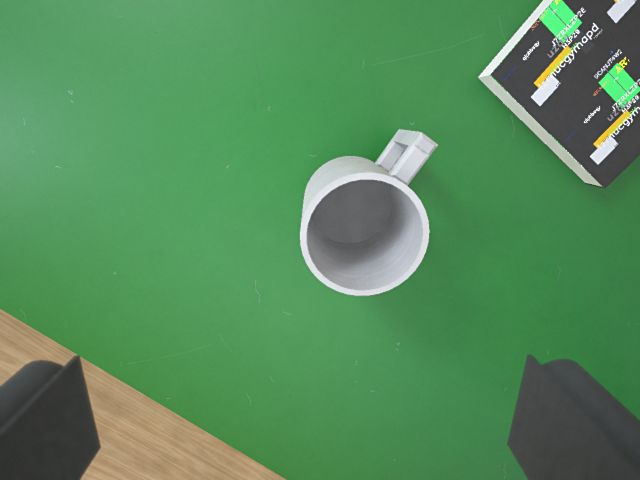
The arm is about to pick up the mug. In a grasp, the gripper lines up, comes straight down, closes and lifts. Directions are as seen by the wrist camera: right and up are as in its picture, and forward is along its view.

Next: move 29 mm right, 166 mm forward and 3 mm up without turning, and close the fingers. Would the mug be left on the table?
Yes.

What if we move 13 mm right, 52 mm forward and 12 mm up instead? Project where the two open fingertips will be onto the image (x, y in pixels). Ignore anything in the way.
(220, 303) and (473, 304)

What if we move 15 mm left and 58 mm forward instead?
(150, 331) and (391, 331)

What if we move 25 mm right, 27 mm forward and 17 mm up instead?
(241, 301) and (554, 301)
